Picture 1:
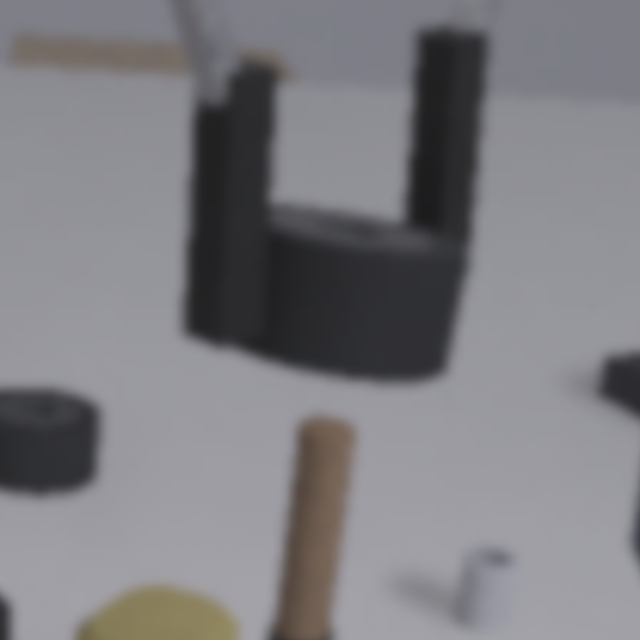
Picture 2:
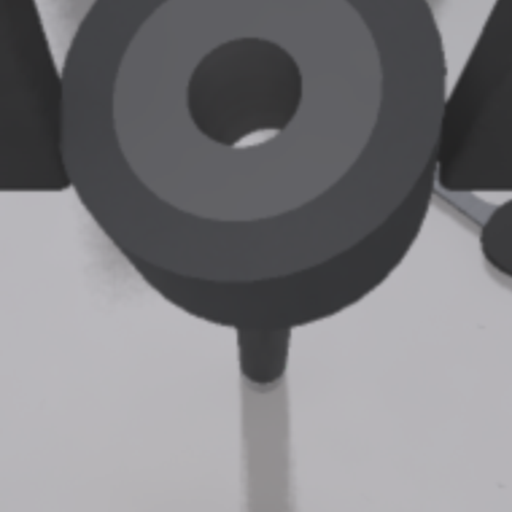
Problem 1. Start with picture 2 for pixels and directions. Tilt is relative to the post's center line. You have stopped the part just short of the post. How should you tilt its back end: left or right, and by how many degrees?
Right, 8°
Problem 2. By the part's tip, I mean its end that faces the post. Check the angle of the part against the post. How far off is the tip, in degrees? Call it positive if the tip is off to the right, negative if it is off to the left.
+8°
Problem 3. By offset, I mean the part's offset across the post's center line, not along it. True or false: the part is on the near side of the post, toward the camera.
True
